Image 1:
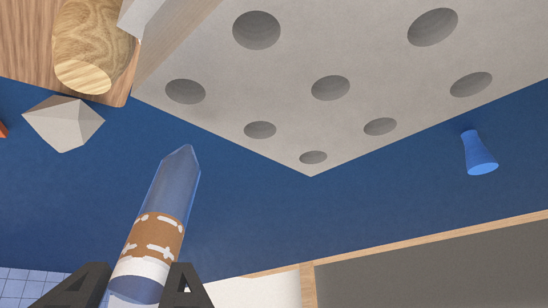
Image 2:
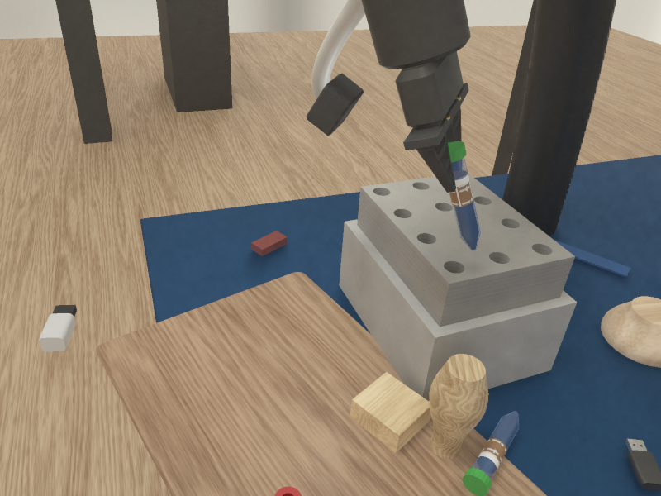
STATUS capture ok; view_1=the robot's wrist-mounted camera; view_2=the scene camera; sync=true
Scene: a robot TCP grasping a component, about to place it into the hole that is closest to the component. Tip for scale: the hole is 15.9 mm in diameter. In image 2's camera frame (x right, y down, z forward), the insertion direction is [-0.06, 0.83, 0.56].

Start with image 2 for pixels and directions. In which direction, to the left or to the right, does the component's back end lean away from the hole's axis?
Left
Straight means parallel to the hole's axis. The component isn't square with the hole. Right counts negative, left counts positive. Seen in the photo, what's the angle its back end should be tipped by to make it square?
-22°
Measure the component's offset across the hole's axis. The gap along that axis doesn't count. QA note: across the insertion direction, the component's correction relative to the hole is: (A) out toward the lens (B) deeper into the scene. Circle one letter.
B
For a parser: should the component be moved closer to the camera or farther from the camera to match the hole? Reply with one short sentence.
It should be moved farther from the camera.
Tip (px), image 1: (188, 147)
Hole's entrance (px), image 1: (185, 92)
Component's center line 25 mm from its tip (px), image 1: (172, 192)
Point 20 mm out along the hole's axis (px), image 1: (181, 134)
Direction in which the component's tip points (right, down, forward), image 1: [0.01, -0.63, 0.78]
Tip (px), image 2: (473, 249)
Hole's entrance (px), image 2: (454, 267)
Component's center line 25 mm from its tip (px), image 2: (467, 220)
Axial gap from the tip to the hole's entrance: 19.3 mm
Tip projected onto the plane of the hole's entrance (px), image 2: (468, 270)
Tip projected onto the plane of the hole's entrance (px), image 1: (191, 108)
